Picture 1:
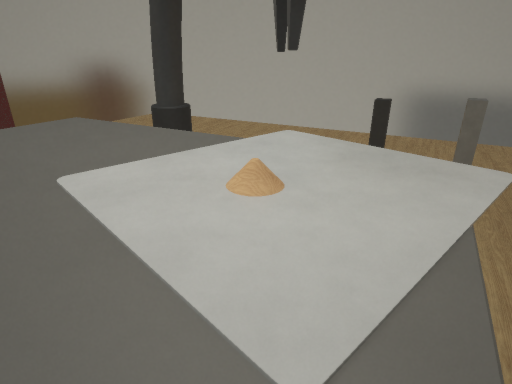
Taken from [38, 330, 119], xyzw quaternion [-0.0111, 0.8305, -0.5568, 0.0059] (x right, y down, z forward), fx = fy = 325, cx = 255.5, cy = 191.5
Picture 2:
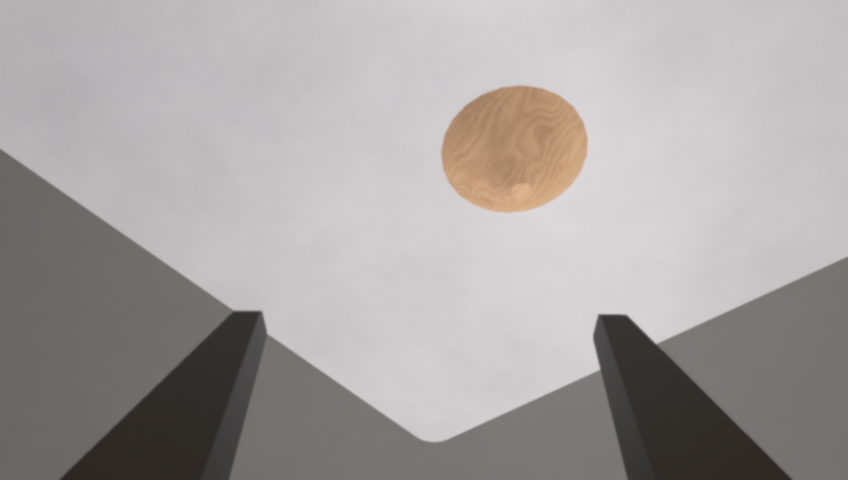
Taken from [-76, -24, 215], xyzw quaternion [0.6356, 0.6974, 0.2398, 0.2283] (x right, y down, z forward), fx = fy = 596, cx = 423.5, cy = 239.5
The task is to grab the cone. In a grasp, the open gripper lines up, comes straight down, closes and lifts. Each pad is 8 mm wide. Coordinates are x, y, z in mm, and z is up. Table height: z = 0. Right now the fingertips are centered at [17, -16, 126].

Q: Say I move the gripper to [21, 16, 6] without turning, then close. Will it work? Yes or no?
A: No

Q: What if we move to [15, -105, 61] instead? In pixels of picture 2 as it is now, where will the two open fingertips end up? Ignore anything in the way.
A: [8, 132] and [251, 134]

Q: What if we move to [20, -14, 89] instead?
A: [304, 228] and [572, 230]

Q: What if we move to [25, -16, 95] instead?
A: [293, 255] and [562, 257]

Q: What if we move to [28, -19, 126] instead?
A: [255, 352] and [570, 356]
